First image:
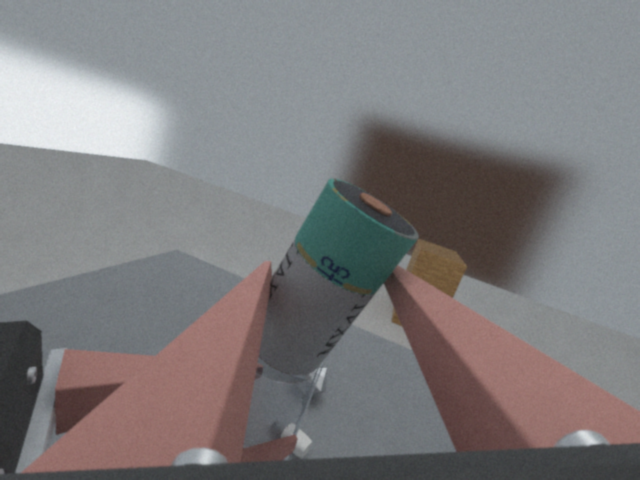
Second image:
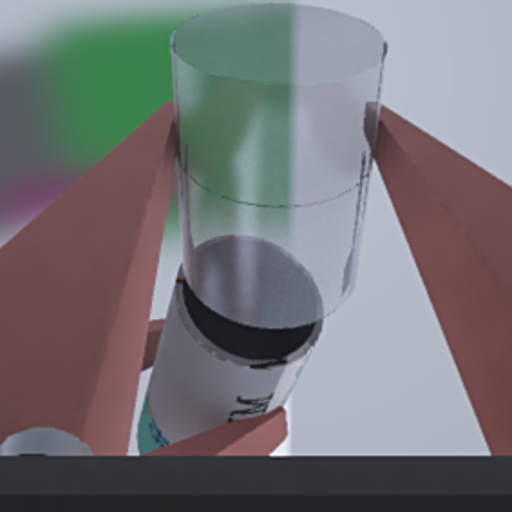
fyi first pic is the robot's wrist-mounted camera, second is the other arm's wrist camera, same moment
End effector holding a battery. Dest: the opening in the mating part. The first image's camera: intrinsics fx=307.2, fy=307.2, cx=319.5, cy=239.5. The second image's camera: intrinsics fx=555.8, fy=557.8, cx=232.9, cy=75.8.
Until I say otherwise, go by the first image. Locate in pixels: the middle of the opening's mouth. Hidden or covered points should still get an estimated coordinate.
[280, 348]
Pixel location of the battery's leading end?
[285, 337]
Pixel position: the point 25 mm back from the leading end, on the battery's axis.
[317, 290]
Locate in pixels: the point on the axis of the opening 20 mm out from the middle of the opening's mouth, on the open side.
[294, 305]
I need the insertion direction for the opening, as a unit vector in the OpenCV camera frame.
[-0.31, 0.91, 0.26]
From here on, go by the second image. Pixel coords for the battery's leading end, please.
[250, 293]
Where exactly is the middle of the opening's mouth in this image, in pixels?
[269, 256]
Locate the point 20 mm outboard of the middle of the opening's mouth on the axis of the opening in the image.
[267, 323]
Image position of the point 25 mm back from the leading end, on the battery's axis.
[225, 359]
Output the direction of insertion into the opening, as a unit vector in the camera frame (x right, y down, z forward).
[0.00, -0.90, -0.43]
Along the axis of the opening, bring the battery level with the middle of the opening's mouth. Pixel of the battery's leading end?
[251, 263]
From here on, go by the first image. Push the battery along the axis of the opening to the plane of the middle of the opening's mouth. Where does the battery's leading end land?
[279, 355]
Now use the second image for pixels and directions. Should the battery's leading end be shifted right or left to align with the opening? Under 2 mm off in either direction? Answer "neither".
right
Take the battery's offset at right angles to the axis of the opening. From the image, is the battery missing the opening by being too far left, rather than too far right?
Yes
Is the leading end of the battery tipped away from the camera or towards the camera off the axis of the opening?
towards
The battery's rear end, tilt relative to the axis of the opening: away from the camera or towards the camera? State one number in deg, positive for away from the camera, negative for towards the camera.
5
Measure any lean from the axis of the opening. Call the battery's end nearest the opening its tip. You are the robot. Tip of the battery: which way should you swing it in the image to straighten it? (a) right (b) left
b
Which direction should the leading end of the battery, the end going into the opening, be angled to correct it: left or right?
left
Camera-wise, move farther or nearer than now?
Farther
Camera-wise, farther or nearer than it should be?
Nearer
